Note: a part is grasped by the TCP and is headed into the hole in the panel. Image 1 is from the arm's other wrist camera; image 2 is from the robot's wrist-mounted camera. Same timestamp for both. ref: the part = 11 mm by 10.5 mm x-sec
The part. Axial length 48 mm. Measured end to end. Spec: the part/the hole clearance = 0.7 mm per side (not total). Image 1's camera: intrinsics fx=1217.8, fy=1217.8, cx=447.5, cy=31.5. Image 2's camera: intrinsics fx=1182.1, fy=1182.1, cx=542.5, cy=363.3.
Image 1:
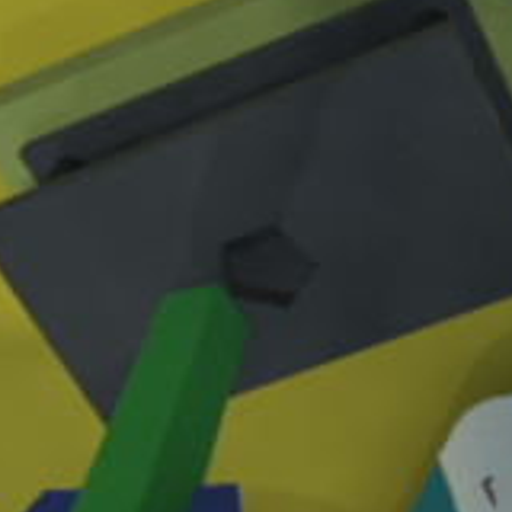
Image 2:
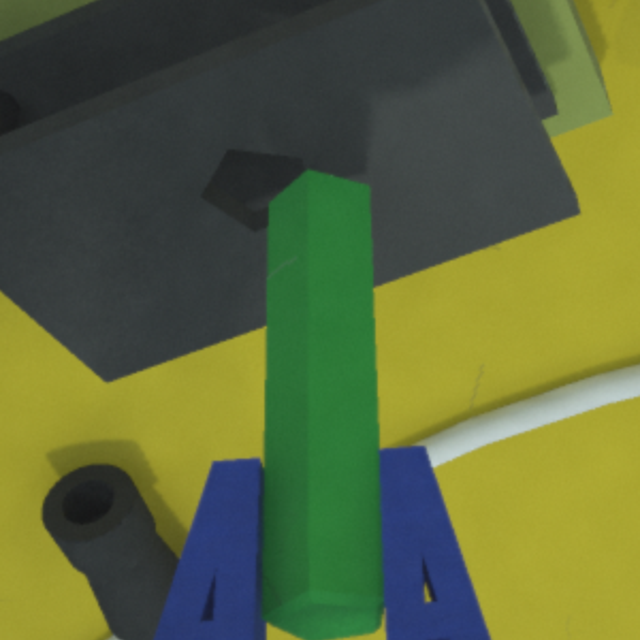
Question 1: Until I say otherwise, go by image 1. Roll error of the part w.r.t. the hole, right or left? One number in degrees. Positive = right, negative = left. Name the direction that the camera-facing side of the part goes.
11

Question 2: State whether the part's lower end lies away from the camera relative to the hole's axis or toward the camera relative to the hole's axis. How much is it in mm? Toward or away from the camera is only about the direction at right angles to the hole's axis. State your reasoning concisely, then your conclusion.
Image 1: leading end at (202, 319), hole at (266, 268)
Image 2: leading end at (323, 199), hole at (260, 189)
Let g be the gap along the axis, d the offset away from image 1's camera, and s the offset to the right in image 1
s ≈ -5.7 mm
In image 1 it looks 7.8 mm out along the axis: 0.57 g + 0.82 d + 0.03 s = 7.8
In image 2 it looks 0.7 mm out along the axis: 0.68 g - 0.72 d - 0.14 s = 0.7
Solving: g = 5.8 mm, d = 5.7 mm
Final answer: Away, 5.7 mm

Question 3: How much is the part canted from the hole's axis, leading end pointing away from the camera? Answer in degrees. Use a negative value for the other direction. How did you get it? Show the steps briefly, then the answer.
Leading end at (202, 319)
30 mm back along its center line: (147, 475)
If it were straight, that would be at (143, 498)
The difference has a component of 22.0 px toward the camera
At about 7.64 px/mm, that's 22.0 / 7.64 = 2.9 mm
Its tail end leans asin(2.9 / 30) = 6° that way, so its leading end points away from the camera
Final answer: 6

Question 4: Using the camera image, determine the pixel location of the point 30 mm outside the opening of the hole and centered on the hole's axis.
(222, 431)

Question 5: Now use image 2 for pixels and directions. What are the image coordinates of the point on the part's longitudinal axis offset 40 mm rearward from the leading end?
(328, 538)

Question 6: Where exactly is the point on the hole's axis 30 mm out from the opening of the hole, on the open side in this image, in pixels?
(257, 402)

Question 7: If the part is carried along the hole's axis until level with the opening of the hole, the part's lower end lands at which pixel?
(322, 163)

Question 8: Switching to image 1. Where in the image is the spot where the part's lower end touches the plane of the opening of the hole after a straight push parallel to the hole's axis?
(212, 291)

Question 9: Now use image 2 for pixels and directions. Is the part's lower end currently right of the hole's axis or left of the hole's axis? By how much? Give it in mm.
Right, 6.8 mm

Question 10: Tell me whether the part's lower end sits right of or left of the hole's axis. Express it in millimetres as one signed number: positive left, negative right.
-6.8
